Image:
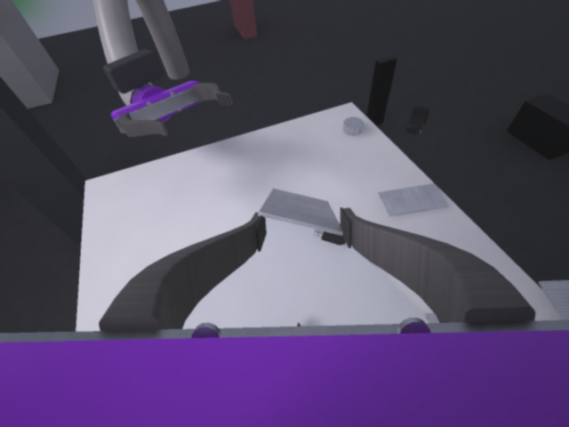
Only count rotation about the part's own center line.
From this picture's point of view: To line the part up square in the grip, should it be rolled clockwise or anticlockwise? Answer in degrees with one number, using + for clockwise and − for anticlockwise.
-16
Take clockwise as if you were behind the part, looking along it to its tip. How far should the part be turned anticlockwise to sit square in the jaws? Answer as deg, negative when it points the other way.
+16
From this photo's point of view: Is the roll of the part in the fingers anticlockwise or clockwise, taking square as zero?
clockwise
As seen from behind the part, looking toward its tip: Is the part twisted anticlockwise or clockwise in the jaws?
clockwise
